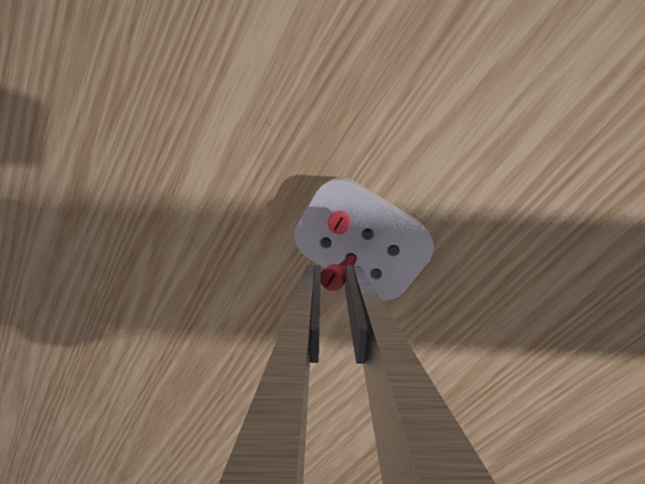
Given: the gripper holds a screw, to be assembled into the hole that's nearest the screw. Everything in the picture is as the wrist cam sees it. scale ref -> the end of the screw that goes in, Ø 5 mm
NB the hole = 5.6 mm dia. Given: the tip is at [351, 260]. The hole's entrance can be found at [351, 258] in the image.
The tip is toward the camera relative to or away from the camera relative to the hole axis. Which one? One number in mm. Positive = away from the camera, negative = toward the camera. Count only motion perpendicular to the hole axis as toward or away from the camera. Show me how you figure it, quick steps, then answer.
Tip at [351, 260], hole at [351, 258]
Gap along the axis ≈ 6.3 mm
Pushed straight in, it lands at [352, 255]
Its miss has a component of 3.1 px toward the camera
Scale that way ≈ 1.97 px/mm
Offset = 3.1 / 1.97 = 1.6 mm
=> -1.6

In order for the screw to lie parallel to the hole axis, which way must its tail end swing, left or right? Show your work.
Tip at [351, 260]
20 mm back along its center line: [335, 275]
If it were straight, that would be at [347, 278]
The difference has a component of 12.1 px left
At about 2.6 px/mm, that's 12.1 / 2.6 = 4.7 mm
Its tail end leans asin(4.7 / 20) = 14° that way, so its tip points right
=> Right

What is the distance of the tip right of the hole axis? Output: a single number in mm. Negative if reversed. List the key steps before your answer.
Tip at [351, 260], hole at [351, 258]
Gap along the axis ≈ 6.3 mm
Pushed straight in, it lands at [352, 255]
Its miss has a component of 0.6 px right
Scale that way ≈ 2.12 px/mm
Offset = 0.6 / 2.12 = 0.3 mm
=> 0.3
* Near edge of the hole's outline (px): [352, 253]
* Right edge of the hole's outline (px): [356, 259]
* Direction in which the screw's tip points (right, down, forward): [0.40, -0.23, 0.89]
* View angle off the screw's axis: 25°
